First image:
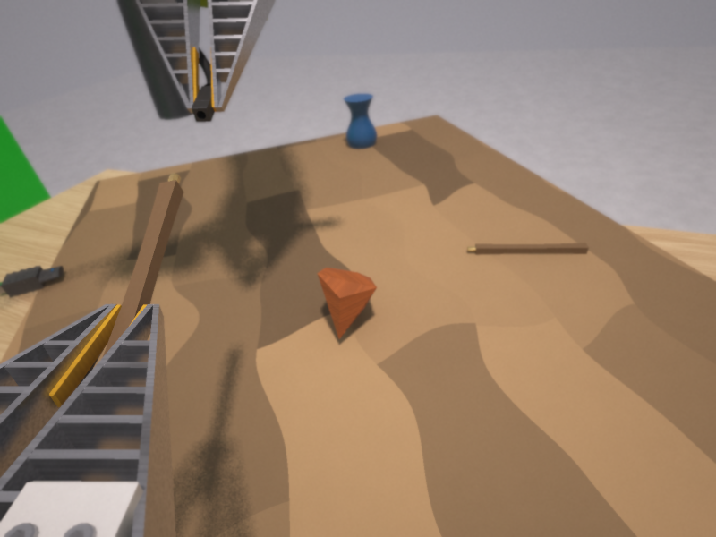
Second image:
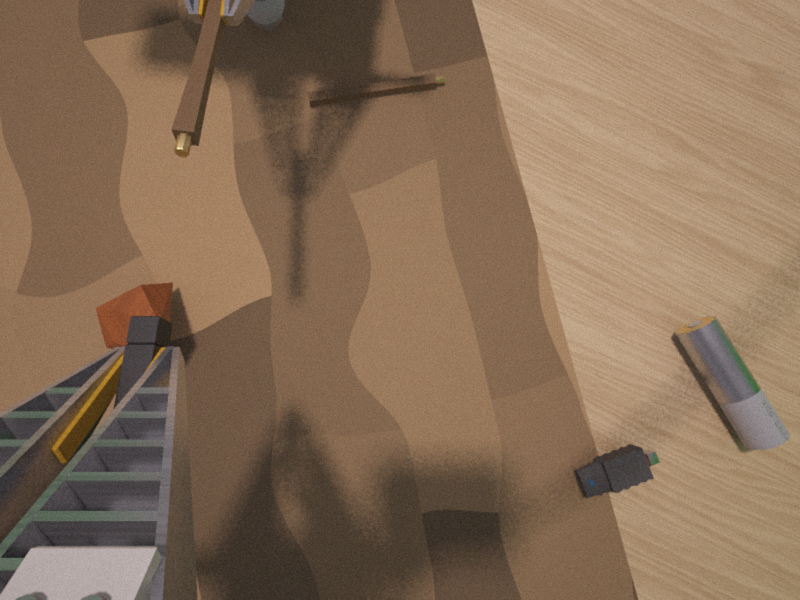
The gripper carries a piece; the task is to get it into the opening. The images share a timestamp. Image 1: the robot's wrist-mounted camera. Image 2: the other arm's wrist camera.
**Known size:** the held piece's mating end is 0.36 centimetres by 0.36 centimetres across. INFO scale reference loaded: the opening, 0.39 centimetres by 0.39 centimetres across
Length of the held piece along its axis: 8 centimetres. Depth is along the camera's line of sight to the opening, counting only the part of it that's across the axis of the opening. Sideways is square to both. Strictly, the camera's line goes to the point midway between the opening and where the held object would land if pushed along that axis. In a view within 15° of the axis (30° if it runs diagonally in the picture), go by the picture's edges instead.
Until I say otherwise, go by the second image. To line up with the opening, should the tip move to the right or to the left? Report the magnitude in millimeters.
0 mm

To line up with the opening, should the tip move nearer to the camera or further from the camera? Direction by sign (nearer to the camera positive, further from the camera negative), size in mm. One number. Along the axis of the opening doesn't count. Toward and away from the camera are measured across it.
0

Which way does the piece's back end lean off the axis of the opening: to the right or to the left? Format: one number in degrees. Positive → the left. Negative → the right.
-3.2

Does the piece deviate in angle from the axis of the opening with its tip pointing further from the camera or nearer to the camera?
Nearer

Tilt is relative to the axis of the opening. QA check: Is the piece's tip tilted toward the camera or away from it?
The tip is tilted 5.6° toward the camera.

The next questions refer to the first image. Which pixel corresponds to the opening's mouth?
[201, 115]

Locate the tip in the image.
[175, 176]

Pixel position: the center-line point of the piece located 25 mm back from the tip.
[159, 227]

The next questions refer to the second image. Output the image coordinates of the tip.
[181, 153]

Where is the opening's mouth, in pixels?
[152, 319]

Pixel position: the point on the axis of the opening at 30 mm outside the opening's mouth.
[171, 211]

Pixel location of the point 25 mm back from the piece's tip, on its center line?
[197, 89]

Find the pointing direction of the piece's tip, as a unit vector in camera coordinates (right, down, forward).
[0.00, 0.91, -0.41]

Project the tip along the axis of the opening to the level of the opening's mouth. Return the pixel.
[152, 319]

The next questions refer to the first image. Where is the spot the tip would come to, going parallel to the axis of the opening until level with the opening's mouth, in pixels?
[201, 115]

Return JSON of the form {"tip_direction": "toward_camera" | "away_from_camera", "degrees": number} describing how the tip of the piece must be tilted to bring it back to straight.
{"tip_direction": "away_from_camera", "degrees": 5.3}

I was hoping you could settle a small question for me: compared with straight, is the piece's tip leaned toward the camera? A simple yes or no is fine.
Yes

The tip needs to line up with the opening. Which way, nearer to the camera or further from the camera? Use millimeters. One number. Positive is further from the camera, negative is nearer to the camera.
0
